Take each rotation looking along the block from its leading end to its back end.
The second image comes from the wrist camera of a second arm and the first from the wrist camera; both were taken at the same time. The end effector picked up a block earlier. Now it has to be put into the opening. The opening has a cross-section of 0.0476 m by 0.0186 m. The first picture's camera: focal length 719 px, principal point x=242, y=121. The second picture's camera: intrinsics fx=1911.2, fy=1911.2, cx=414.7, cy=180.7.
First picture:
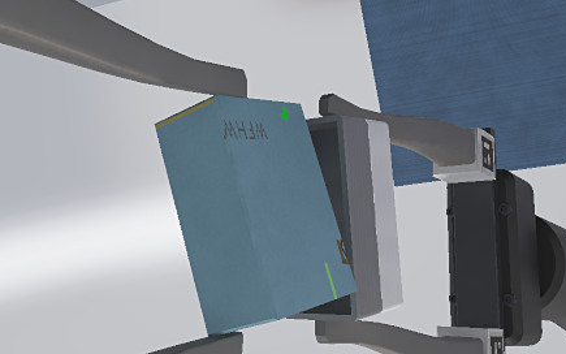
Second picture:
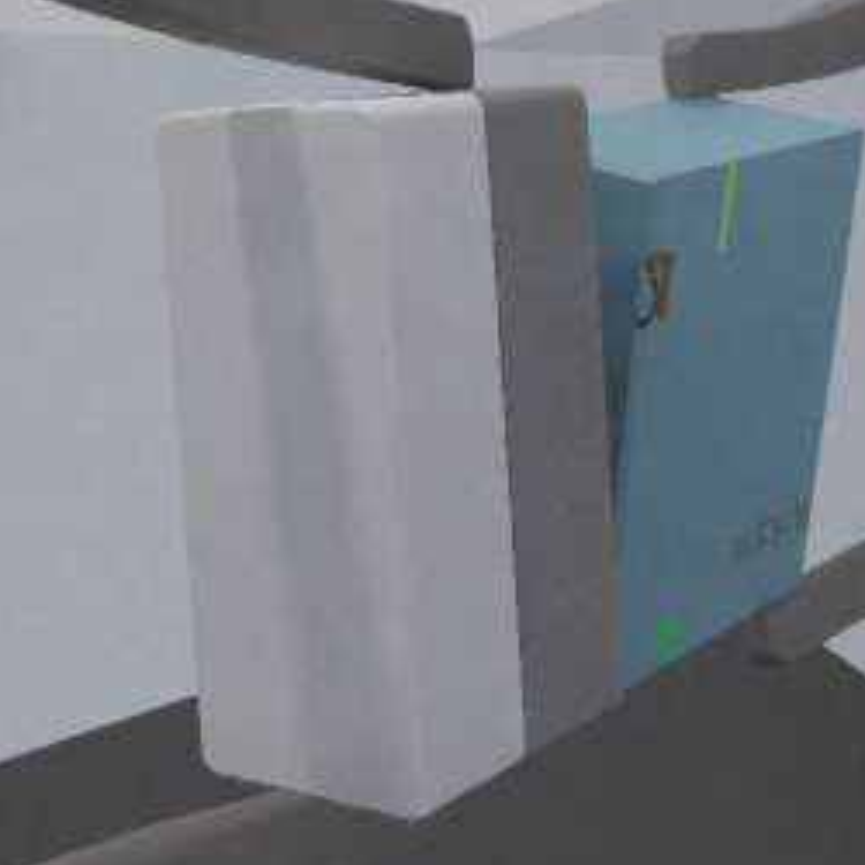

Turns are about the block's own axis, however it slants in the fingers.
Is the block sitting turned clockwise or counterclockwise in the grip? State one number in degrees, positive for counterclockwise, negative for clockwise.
-18.6
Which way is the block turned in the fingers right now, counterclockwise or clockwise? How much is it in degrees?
18.6° clockwise
